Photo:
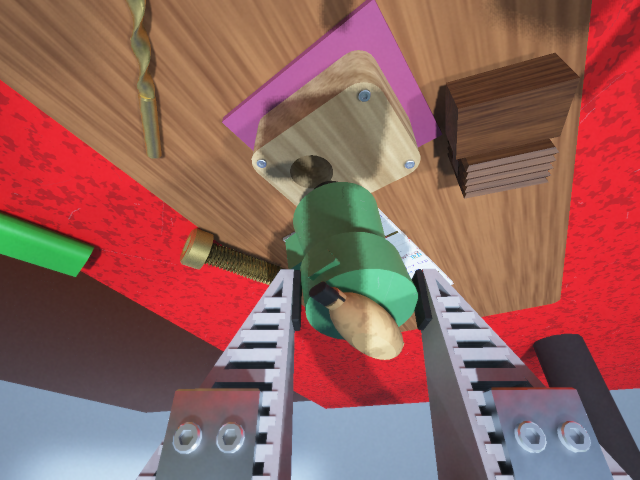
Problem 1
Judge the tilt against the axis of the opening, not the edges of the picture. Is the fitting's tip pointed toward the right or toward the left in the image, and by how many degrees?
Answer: Toward the left, 9°
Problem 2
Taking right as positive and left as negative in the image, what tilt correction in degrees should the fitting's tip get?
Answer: 9°
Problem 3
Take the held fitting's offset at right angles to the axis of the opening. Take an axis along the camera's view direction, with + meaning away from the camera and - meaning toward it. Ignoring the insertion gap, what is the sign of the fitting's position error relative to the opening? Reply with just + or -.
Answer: +
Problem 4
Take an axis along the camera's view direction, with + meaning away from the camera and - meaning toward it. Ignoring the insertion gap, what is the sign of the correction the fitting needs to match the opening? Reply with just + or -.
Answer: -
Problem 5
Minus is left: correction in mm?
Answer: -7 mm
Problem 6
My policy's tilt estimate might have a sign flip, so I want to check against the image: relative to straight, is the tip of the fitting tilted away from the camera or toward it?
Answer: The tip is tilted away from the camera.
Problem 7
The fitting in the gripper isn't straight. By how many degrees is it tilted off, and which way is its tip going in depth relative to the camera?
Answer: 10°, tip away from the camera
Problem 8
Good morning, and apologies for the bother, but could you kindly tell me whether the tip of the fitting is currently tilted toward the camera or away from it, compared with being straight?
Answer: Away
